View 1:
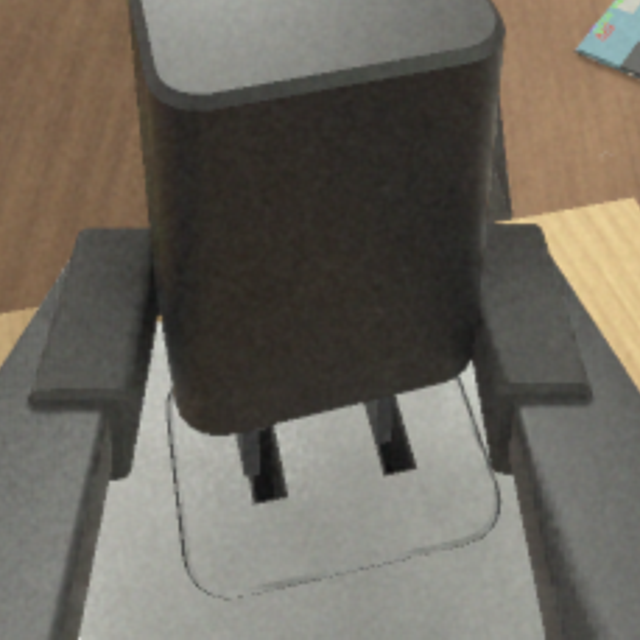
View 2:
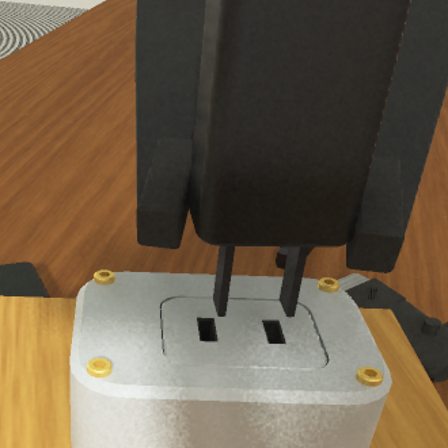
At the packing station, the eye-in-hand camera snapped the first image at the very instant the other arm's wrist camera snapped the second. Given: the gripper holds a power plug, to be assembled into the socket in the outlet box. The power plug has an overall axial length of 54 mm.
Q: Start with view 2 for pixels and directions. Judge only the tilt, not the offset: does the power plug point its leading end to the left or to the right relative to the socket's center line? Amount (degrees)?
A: right, 0.9°
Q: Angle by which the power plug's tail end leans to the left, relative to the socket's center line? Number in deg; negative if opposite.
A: 0.9
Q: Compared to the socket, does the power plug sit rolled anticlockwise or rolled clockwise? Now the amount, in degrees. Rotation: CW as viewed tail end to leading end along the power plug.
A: anticlockwise, 2.4°
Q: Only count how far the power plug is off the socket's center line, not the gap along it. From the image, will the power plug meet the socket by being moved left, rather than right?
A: Yes
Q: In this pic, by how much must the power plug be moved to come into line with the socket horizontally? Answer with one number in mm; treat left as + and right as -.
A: +2 mm
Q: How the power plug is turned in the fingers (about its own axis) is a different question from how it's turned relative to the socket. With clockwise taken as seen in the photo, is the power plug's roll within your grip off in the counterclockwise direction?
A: Yes
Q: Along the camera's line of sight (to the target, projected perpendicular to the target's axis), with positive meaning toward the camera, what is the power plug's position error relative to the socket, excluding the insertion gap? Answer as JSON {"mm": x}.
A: {"mm": -1}
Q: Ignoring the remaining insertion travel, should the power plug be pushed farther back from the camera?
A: No.
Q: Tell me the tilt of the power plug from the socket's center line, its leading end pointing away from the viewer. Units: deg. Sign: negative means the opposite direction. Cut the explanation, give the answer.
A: -1.4
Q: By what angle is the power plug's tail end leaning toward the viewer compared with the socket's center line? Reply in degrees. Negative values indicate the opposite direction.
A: -1.4
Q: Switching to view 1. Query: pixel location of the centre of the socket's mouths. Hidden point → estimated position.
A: (327, 447)
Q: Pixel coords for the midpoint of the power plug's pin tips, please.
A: (310, 430)
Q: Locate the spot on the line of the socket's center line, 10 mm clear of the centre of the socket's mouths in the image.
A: (326, 381)
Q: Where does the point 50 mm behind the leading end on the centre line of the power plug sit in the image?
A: (309, 28)
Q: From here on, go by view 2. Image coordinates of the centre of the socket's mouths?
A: (240, 330)
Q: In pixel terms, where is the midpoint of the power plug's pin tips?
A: (252, 309)
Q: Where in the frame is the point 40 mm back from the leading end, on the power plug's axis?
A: (289, 81)
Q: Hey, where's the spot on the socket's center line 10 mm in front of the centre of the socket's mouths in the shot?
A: (248, 284)
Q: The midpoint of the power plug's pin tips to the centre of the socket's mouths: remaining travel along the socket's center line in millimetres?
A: 4 mm
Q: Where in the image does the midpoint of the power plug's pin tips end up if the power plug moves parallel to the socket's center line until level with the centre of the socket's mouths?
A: (249, 328)
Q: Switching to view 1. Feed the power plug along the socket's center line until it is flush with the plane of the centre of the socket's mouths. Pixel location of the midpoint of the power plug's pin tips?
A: (311, 458)
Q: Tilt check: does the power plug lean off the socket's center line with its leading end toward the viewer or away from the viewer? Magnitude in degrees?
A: away, 1.5°
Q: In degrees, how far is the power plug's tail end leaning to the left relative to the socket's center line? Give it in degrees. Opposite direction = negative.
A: -0.8
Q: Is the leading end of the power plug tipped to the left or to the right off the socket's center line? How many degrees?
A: left, 0.8°
